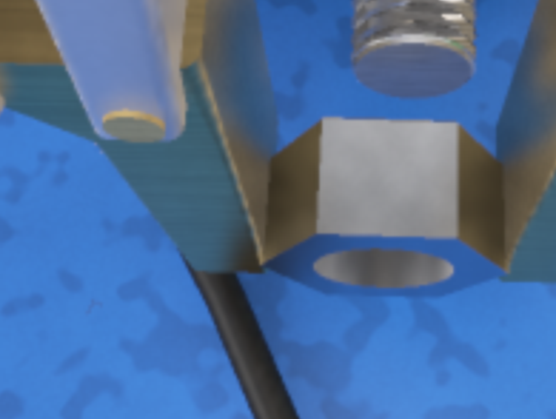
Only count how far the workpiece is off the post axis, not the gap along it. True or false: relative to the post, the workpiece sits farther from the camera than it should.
True

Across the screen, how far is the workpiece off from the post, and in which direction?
3 mm to the left

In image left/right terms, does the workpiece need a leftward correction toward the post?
No

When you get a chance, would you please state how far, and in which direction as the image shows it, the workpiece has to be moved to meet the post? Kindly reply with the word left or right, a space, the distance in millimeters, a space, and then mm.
right 3 mm
